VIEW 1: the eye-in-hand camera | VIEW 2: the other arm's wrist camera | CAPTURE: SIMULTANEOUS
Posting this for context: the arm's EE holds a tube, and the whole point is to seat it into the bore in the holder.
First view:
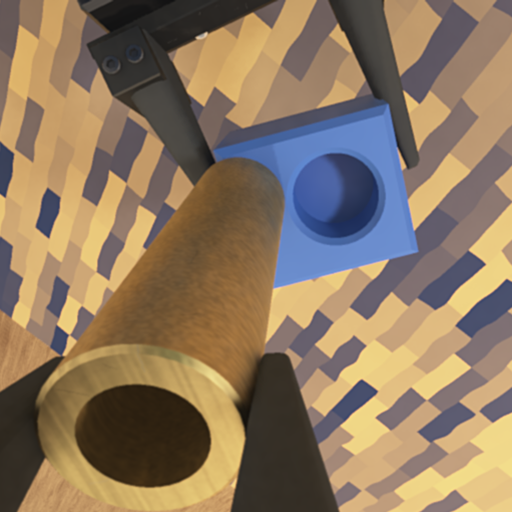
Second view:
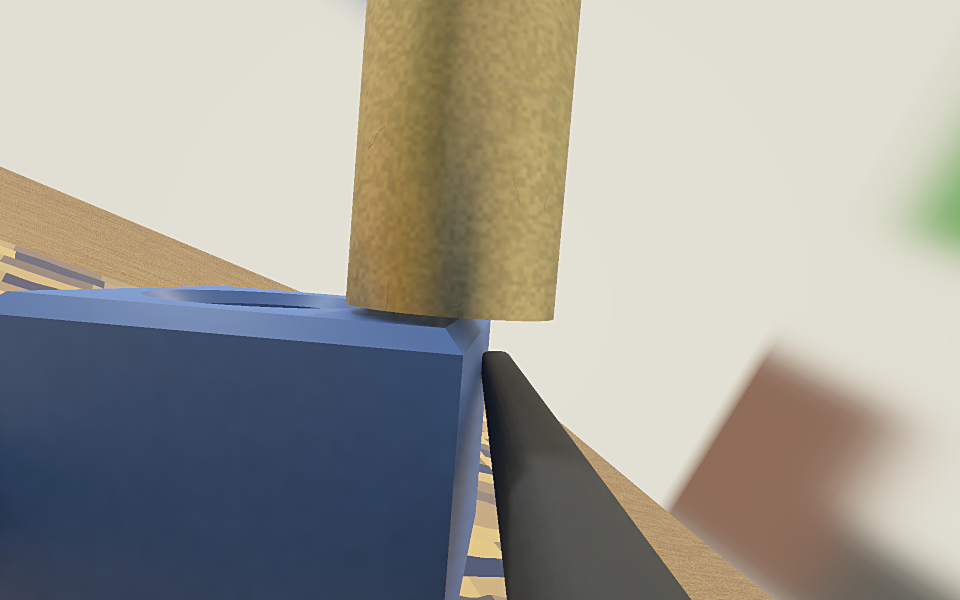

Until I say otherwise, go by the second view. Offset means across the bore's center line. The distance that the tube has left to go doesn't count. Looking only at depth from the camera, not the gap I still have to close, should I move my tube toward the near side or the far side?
Toward the far side.
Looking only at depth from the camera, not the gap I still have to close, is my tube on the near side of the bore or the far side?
It's on the near side.
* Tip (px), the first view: [241, 201]
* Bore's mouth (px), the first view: [336, 198]
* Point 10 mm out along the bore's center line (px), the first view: [337, 206]
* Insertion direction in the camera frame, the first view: [-0.08, -0.44, 0.90]
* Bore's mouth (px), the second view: [265, 298]
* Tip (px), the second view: [450, 310]
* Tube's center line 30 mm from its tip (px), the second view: [468, 86]
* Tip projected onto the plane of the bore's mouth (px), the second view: [450, 317]
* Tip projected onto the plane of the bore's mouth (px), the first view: [241, 200]
